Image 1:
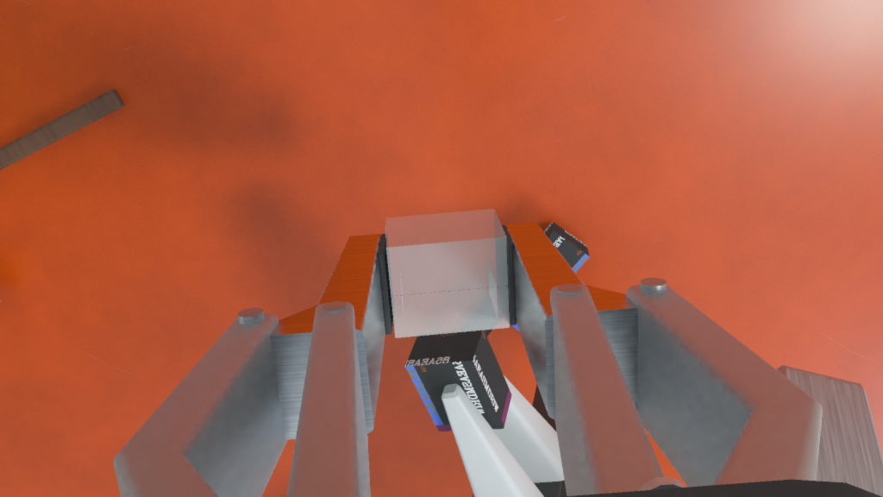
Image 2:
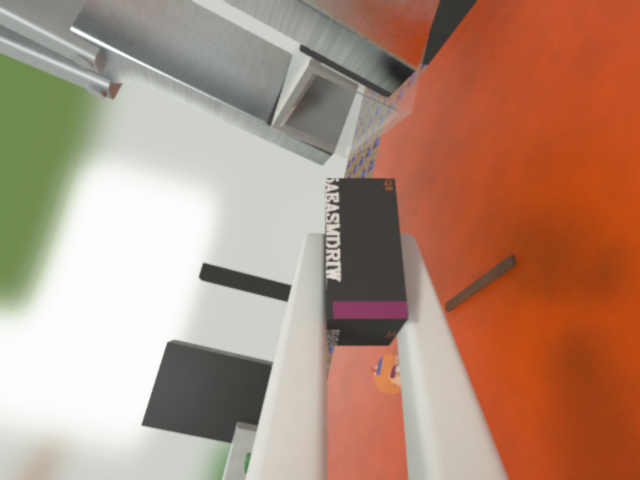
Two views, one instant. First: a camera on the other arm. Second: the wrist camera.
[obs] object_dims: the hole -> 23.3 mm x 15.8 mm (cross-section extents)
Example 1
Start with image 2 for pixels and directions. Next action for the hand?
Tilt the held object's rear end 13 deg left and 14 deg away from the camera, pivoting on its leading end. Roll it 22 deg clockwise, as seen from its rear end. Move the held object 9.2 mm left and 4.5 mm toward the camera. Then slide it straight in.
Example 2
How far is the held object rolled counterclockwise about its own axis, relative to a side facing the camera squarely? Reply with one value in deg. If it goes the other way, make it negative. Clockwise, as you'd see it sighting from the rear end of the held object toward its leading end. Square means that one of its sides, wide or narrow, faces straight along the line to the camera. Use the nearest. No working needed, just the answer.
-6
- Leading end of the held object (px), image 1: (444, 346)
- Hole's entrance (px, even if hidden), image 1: (448, 313)
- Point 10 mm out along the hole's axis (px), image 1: (451, 347)
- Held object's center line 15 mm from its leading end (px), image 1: (461, 384)
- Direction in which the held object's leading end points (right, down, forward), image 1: [-0.35, -0.79, -0.50]
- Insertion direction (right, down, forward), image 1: [-0.07, -0.92, -0.38]
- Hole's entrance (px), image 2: (332, 121)
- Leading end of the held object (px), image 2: (356, 206)
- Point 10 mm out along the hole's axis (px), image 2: (321, 164)
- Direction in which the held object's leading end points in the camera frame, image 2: [0.00, -0.90, 0.44]
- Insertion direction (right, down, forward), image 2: [0.24, -0.95, 0.22]
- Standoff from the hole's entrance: 15.3 mm
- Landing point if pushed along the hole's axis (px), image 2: (371, 141)
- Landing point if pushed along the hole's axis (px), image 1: (440, 297)
